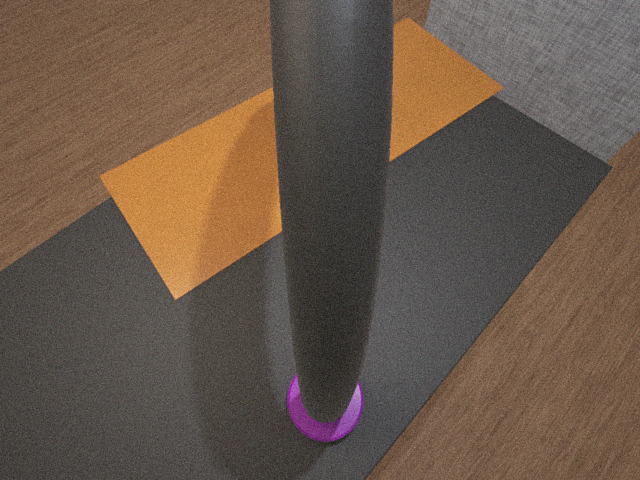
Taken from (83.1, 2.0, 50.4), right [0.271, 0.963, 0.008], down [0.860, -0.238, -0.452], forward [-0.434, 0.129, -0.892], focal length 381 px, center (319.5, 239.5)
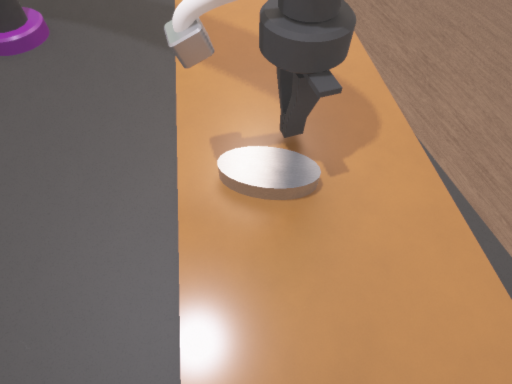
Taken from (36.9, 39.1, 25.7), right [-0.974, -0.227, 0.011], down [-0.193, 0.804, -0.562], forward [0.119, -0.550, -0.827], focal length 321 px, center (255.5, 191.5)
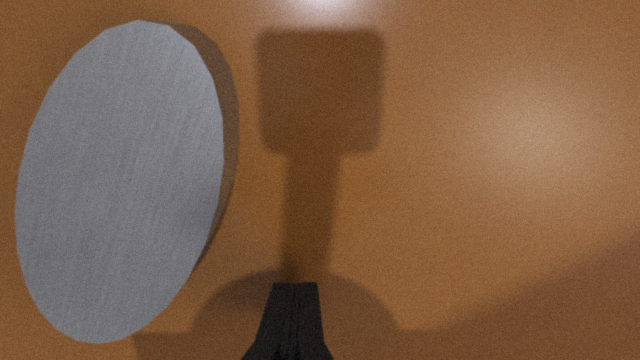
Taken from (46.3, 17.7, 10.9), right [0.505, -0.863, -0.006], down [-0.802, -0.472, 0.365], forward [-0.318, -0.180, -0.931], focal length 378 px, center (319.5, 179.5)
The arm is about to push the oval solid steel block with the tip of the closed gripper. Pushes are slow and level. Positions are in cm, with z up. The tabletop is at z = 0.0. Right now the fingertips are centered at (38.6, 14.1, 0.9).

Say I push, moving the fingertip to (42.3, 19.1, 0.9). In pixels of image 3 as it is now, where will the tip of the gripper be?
(199, 139)

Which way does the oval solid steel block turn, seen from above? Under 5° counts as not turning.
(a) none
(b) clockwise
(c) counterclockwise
c

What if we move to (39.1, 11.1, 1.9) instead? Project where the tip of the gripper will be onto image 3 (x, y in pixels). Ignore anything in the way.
(386, 358)
